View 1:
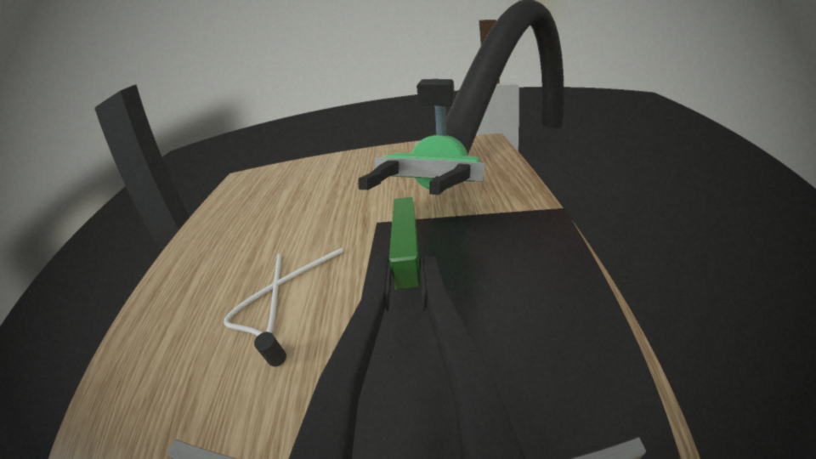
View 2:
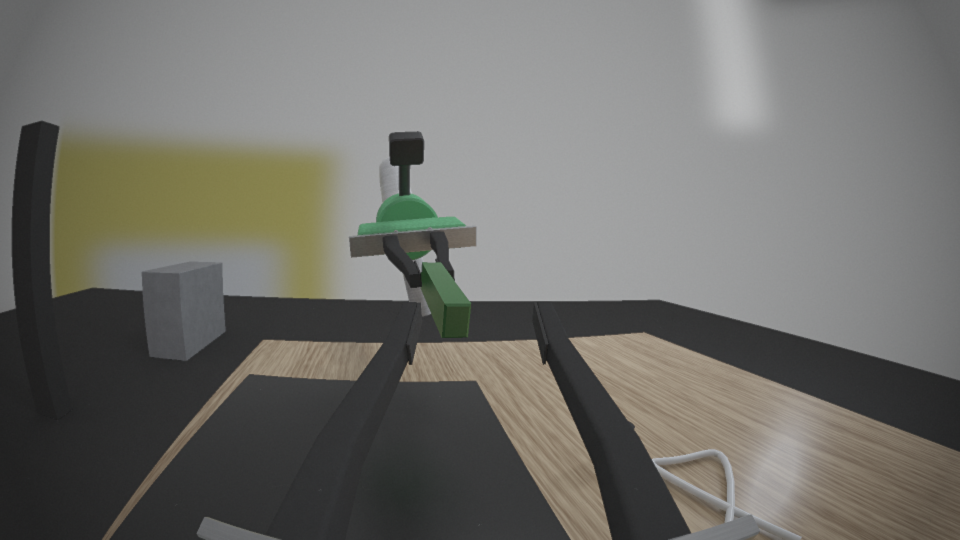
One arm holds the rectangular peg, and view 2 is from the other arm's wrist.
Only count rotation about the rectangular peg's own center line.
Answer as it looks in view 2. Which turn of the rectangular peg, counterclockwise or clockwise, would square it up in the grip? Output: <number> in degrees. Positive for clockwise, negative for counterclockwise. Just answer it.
-7
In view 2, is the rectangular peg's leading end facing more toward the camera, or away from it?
toward
